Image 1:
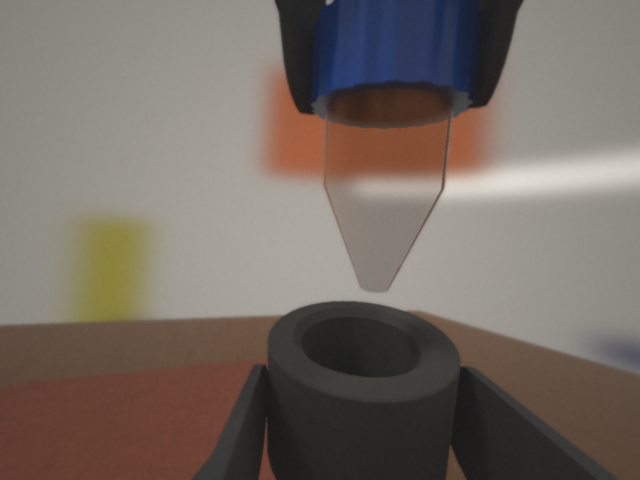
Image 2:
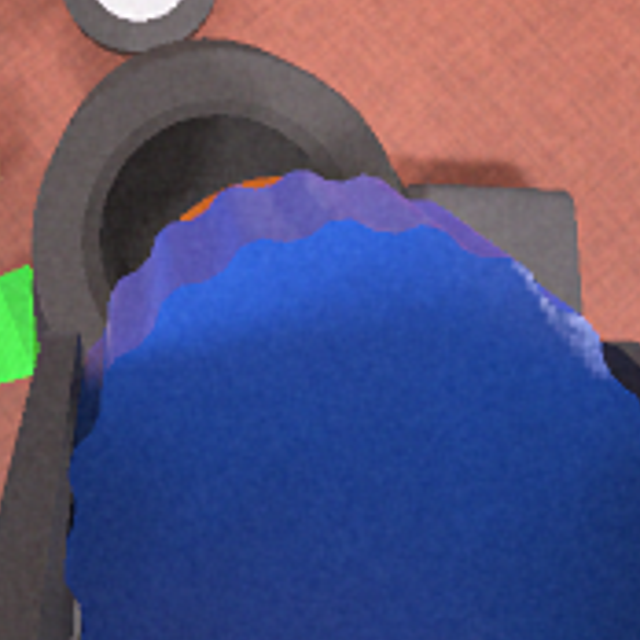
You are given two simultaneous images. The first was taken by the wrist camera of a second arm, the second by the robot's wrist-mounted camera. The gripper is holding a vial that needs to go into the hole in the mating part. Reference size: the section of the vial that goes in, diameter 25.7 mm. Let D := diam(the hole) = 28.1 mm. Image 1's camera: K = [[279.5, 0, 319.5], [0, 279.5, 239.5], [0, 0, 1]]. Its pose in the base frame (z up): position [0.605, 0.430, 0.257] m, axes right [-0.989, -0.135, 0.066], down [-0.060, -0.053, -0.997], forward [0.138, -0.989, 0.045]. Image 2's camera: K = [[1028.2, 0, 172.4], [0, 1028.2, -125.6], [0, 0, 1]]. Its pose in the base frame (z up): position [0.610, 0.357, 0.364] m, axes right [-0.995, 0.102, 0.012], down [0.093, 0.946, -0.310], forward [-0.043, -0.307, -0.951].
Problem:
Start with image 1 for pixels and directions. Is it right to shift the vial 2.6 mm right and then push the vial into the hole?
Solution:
Not yet. That move goes the wrong way. Move the vial 2.6 mm left. Then guide it straight in.
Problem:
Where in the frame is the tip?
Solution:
[374, 288]
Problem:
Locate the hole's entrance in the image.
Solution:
[359, 334]
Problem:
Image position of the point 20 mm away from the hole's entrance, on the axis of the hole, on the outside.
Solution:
[365, 252]
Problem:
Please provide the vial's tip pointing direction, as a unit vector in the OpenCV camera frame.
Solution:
[-0.04, 0.99, 0.16]
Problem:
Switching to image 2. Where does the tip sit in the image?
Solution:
[254, 262]
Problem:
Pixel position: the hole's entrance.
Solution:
[220, 240]
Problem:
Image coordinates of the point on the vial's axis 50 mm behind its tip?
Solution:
[354, 500]
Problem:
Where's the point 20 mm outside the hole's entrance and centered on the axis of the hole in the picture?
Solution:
[237, 291]
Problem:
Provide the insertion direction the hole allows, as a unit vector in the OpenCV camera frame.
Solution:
[-0.03, 0.11, 0.99]
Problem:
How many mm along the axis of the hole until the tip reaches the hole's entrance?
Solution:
11.7 mm
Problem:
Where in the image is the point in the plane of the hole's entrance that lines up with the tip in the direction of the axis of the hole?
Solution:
[242, 235]
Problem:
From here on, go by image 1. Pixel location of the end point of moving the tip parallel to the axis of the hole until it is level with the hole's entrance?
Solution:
[370, 334]
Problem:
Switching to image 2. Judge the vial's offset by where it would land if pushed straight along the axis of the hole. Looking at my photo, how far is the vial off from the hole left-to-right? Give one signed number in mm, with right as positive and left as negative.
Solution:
+2.6 mm
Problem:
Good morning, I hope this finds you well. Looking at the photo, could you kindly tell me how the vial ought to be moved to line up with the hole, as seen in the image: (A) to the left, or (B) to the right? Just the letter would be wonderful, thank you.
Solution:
A
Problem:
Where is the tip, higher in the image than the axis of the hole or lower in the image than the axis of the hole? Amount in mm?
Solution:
Higher, 0.6 mm
